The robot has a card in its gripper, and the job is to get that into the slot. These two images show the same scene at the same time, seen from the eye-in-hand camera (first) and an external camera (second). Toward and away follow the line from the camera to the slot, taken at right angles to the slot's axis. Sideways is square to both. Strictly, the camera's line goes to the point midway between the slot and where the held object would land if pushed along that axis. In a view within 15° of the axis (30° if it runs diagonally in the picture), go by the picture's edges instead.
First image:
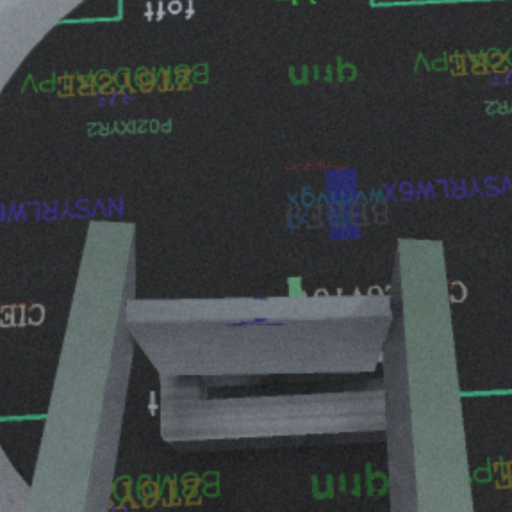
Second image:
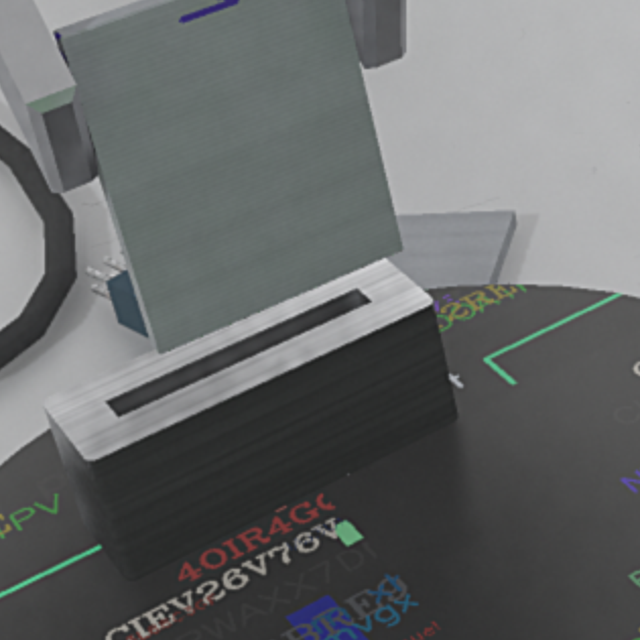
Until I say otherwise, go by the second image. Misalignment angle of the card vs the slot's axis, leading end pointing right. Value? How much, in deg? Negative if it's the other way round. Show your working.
Leading end at (281, 297)
20 mm back along its center line: (229, 108)
If it were straight, that would be at (231, 108)
The difference has a component of 1.8 px left
At about 11.92 px/mm, that's 1.8 / 11.92 = 0.2 mm
Its rear end leans asin(0.2 / 20) = 1° that way, so its leading end points right
=> 1

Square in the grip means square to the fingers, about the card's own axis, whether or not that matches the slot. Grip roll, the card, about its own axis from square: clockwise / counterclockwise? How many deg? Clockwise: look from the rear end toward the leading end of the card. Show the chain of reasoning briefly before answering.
Across its leading end, its midline runs from (156, 351) to (399, 246)
Square in the fingers, that would run from (153, 347) to (402, 250)
So it's rolled about 4° counterclockwise
=> counterclockwise, 4°

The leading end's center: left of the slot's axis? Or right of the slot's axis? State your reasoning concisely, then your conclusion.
Leading end at (281, 297), slot at (242, 350)
Gap along the axis ≈ 4.4 mm
Pushed straight in, it lands at (291, 336)
Its miss has a component of 51.0 px right
Scale that way ≈ 11.25 px/mm
Offset = 51.0 / 11.25 = 4.5 mm
=> right

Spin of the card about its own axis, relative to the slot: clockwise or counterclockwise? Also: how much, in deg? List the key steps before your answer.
Across its leading end, its midline runs from (156, 351) to (399, 246)
Matched to the slot, that would run from (157, 353) to (397, 245)
So it's rolled about 2° clockwise
=> clockwise, 2°
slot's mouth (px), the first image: (306, 379)
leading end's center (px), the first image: (267, 364)
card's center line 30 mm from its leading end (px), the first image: (258, 313)
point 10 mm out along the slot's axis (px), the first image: (306, 366)
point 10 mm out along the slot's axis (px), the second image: (217, 260)
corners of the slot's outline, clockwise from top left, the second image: (104, 401), (357, 287), (372, 301), (118, 417)
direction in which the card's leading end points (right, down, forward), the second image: [0.10, 0.86, 0.50]
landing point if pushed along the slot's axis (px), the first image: (268, 370)
